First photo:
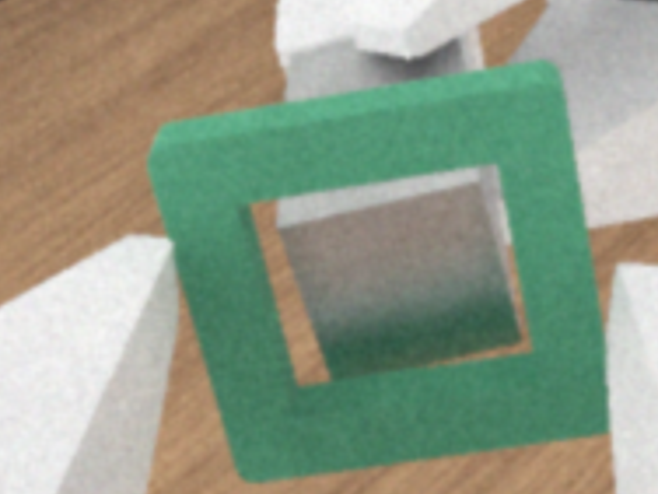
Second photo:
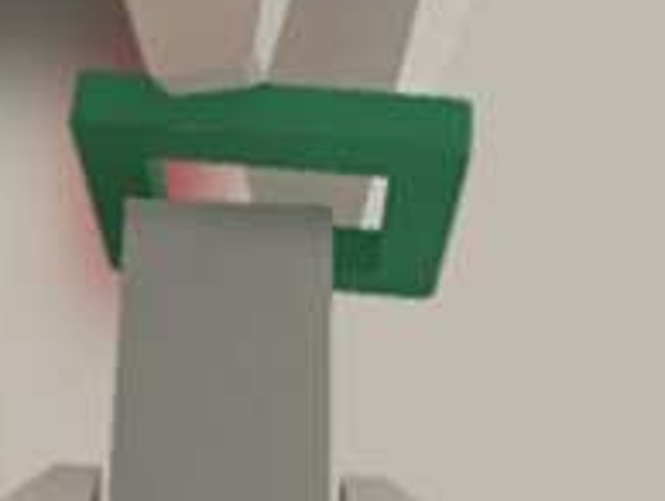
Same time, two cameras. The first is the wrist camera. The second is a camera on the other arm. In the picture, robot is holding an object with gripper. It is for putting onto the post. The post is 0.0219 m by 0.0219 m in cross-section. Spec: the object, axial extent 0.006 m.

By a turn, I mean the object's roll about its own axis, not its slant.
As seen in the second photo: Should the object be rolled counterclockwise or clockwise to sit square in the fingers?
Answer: counterclockwise
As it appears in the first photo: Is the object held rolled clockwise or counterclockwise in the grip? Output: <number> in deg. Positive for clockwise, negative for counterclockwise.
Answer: -14
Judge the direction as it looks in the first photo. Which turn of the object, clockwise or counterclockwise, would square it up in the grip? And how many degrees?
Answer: clockwise, 14 degrees
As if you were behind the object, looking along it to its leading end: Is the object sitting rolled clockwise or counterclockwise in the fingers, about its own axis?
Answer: counterclockwise
